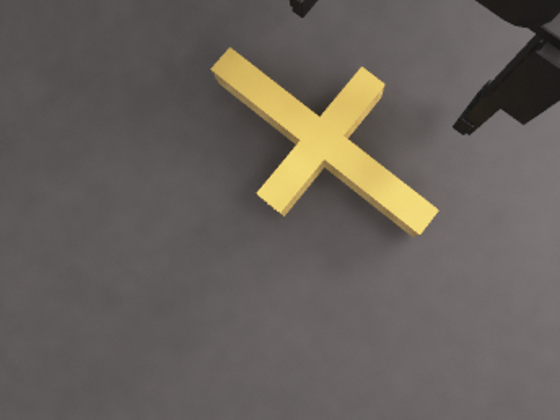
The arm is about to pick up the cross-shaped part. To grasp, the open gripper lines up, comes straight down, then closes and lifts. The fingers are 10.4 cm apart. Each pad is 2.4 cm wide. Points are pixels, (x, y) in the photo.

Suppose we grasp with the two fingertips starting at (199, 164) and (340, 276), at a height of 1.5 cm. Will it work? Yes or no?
Yes
